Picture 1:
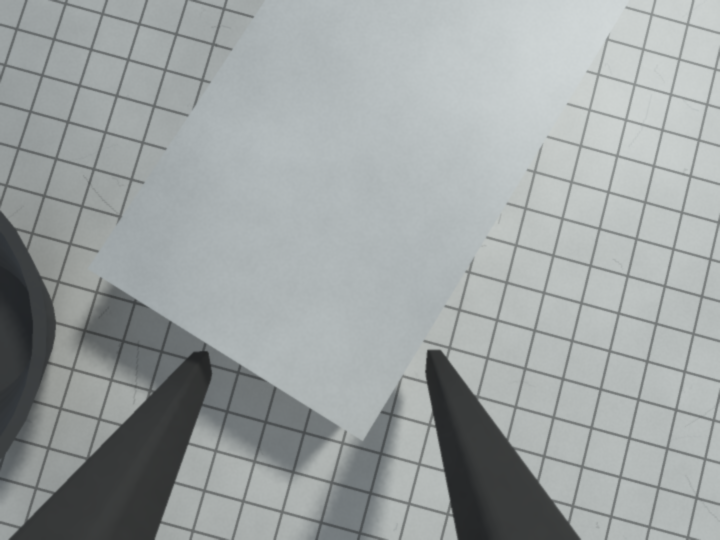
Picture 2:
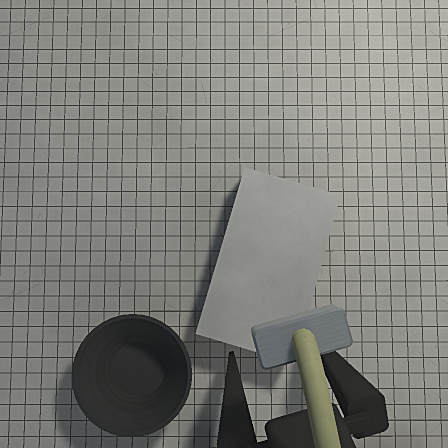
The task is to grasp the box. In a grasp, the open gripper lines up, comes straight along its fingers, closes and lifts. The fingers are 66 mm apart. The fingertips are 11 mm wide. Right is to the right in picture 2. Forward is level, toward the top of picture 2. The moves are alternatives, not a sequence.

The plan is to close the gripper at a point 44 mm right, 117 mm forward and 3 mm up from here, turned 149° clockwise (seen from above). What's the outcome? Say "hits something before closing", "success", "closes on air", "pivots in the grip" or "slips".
hits something before closing

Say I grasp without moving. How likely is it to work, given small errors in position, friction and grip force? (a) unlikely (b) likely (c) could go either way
a

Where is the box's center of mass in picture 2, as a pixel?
(267, 264)
